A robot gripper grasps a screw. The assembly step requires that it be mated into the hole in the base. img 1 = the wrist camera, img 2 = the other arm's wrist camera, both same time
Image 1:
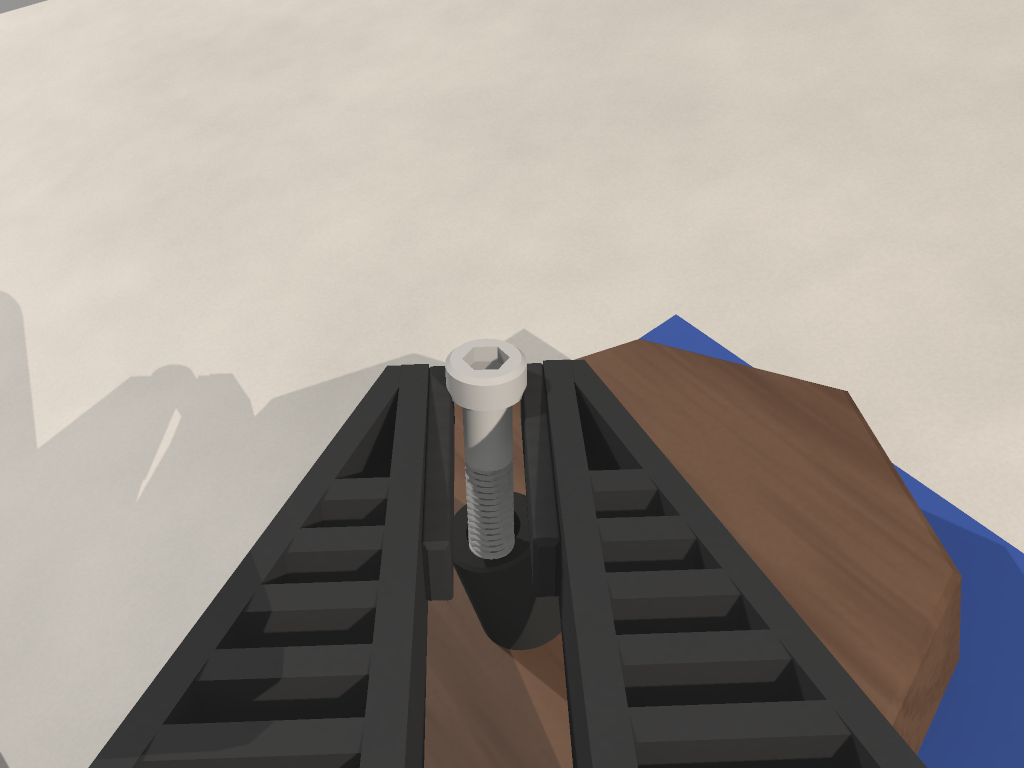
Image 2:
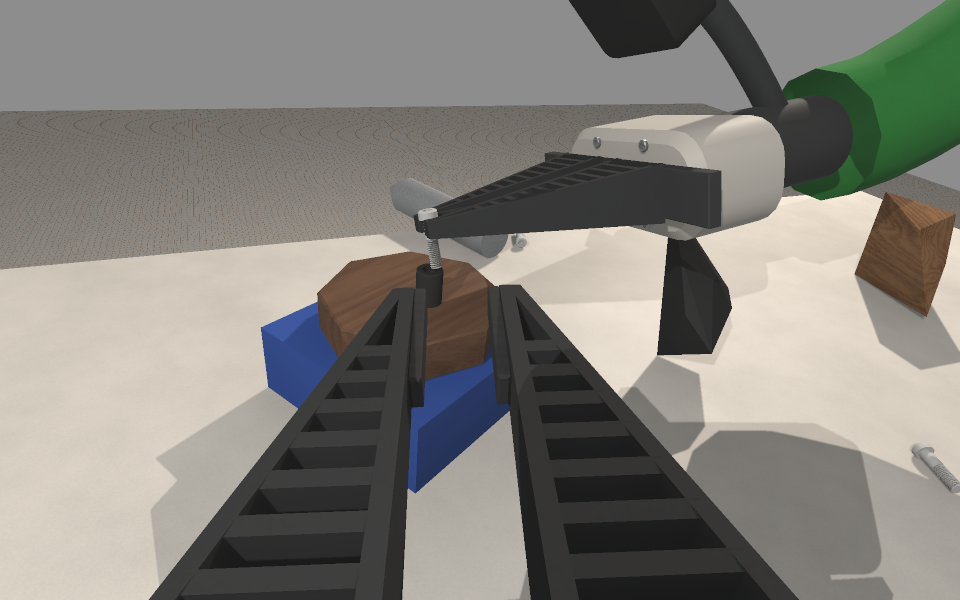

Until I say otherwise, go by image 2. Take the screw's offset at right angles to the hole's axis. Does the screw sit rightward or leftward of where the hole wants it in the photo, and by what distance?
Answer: Rightward, 2.7 mm
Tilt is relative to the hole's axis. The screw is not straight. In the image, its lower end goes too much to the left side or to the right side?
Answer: right
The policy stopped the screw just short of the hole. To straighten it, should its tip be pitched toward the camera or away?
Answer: Its tip should be pitched away from the camera.
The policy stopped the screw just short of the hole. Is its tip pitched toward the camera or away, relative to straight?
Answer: Its tip is pitched toward the camera.
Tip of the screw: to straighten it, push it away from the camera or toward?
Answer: Away
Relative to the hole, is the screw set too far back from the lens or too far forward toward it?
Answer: Too far back from the lens, 0.9 mm.
